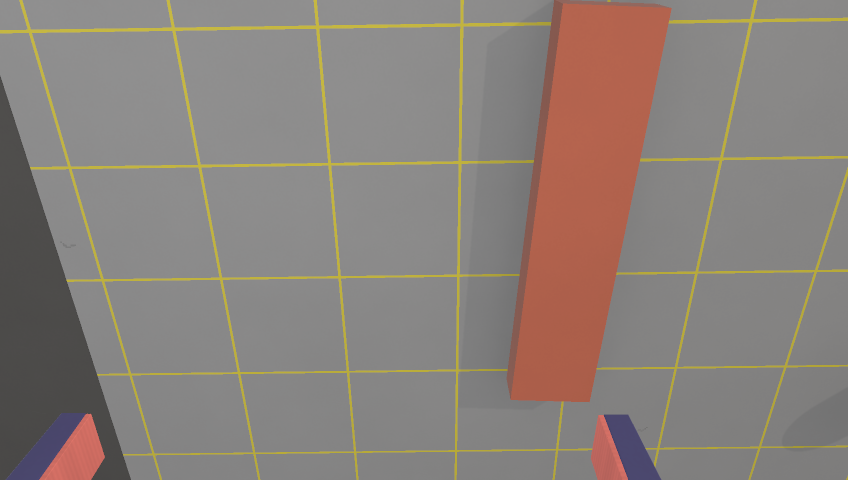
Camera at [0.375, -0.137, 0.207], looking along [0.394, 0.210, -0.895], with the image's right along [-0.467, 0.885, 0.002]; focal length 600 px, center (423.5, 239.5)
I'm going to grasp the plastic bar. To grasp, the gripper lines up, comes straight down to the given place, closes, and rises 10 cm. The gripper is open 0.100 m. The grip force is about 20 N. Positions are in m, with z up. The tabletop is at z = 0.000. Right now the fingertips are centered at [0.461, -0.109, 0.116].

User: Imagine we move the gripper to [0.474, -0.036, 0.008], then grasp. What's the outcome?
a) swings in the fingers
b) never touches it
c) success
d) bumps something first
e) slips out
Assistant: c
